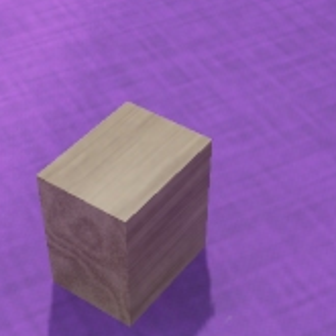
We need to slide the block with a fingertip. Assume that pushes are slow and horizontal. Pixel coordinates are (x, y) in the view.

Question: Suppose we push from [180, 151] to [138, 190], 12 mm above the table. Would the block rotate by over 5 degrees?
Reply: Yes
